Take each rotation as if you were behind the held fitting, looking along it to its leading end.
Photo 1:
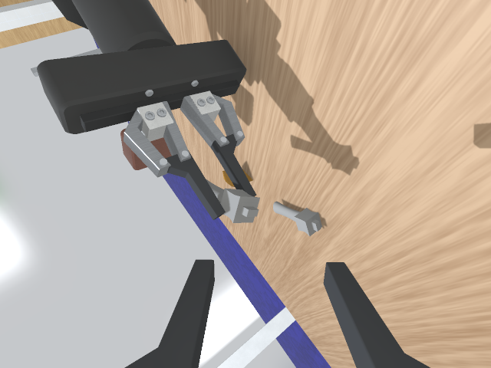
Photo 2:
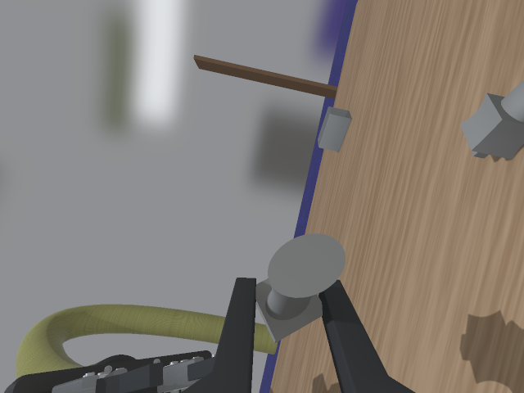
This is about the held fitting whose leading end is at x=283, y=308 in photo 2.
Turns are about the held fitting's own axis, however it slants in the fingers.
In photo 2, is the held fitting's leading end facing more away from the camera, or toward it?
away

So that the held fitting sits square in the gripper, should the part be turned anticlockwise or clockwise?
clockwise

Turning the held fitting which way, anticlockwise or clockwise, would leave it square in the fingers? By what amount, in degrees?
clockwise, 28.2°
